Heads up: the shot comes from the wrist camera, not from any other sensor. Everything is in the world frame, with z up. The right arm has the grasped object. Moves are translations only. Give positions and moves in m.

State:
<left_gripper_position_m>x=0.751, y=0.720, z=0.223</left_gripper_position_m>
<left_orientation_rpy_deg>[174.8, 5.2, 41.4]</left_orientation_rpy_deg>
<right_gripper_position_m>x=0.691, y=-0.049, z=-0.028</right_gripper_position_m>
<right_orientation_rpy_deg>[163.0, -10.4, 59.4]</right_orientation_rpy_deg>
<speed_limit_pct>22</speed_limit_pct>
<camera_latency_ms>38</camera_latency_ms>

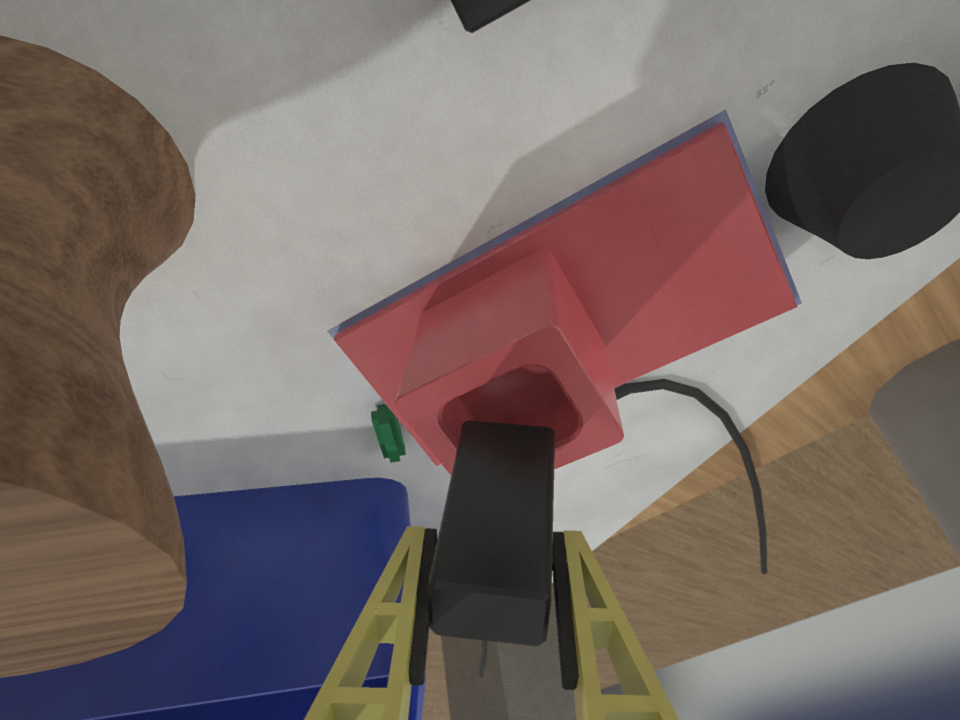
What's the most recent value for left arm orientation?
[174.8, 5.2, 41.4]

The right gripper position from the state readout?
x=0.691, y=-0.049, z=-0.028
